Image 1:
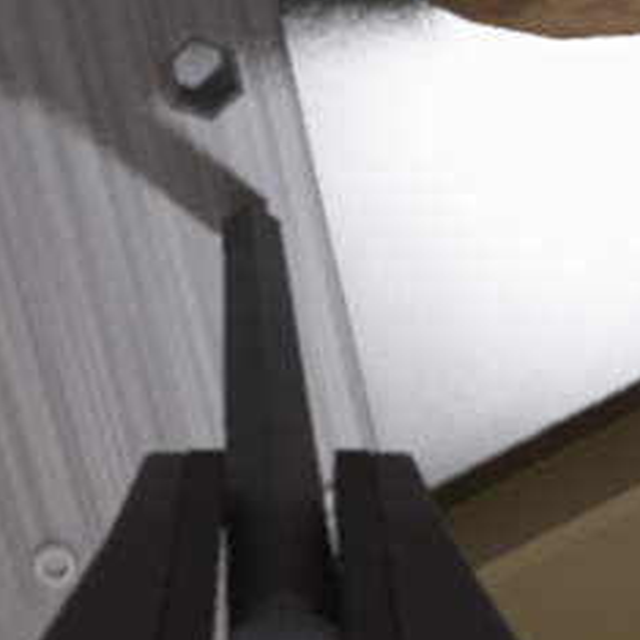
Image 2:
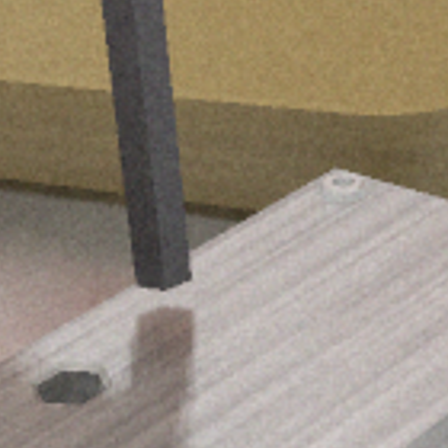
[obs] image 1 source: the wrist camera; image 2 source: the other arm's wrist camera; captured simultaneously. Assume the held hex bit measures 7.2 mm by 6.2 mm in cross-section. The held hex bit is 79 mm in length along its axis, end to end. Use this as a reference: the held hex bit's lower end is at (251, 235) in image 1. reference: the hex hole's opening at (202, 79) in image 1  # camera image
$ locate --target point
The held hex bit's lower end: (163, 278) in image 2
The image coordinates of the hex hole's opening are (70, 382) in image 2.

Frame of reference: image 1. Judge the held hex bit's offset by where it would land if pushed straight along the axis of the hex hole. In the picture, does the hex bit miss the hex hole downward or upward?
It misses downward in the picture.

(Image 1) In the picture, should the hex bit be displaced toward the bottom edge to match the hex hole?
No

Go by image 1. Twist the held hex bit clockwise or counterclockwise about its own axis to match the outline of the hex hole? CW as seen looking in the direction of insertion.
Counterclockwise

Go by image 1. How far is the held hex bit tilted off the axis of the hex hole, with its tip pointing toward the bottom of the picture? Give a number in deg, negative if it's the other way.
0

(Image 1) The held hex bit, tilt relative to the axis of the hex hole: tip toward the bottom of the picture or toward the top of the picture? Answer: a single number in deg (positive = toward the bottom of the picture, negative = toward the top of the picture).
0
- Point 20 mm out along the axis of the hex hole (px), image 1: (190, 115)
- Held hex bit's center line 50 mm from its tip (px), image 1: (266, 425)
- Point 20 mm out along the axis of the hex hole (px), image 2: (49, 215)
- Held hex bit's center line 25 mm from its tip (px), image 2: (139, 65)
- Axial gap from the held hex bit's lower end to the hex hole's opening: 5 mm
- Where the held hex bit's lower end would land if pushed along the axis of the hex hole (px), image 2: (166, 313)
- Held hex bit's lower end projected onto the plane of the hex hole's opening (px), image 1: (251, 223)
